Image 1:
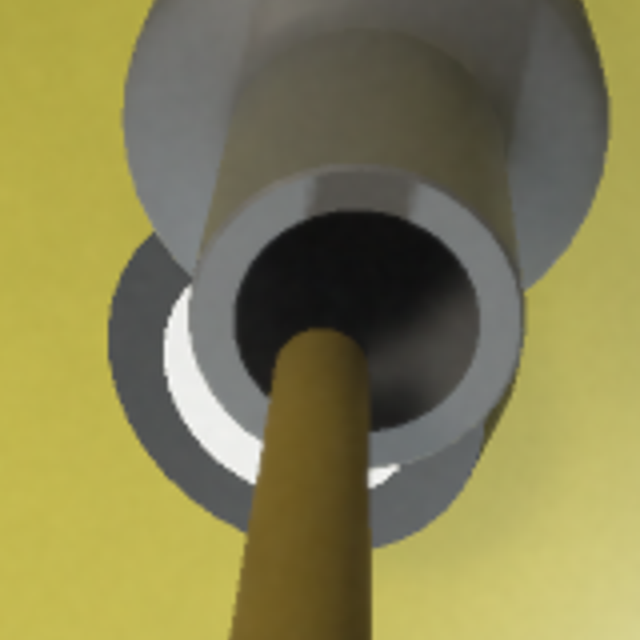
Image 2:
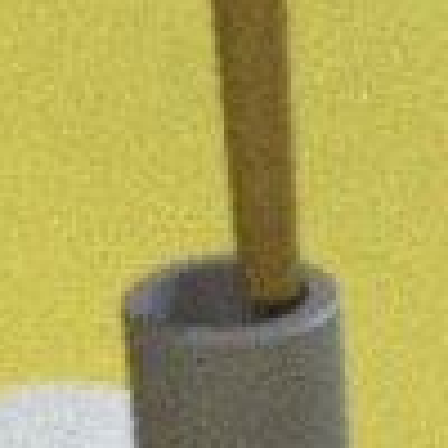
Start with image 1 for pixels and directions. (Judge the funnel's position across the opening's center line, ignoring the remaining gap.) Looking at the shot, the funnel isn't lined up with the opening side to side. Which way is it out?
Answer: Left
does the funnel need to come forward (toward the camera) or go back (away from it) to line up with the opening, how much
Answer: forward, 3.8 mm
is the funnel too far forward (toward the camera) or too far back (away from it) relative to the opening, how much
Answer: too far back, 3.8 mm
